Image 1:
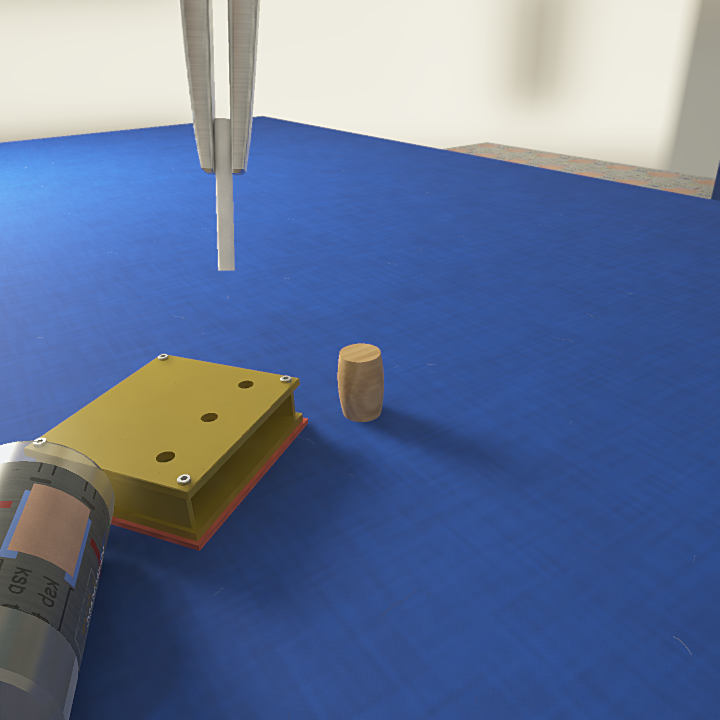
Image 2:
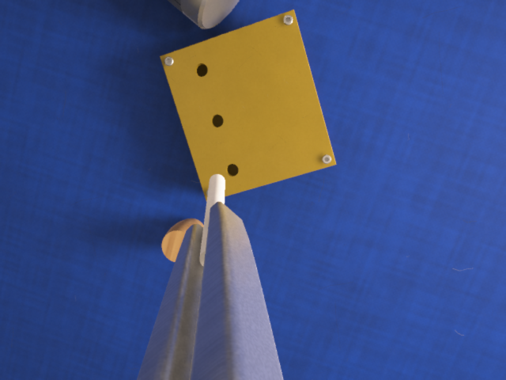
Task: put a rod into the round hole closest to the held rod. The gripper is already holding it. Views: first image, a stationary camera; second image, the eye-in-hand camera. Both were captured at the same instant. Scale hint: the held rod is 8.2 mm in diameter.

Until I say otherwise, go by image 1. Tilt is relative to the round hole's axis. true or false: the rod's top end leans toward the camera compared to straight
false
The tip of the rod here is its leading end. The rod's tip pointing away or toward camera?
toward
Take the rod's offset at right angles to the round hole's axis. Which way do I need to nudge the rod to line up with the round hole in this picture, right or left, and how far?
Right, 2.0 mm
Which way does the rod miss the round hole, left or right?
left
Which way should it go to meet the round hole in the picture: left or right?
Right
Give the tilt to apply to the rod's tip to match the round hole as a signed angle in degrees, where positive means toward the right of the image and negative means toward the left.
+6°
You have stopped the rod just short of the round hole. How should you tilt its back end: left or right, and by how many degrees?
Left, 6°
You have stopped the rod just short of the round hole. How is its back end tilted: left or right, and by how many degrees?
Right, 6°
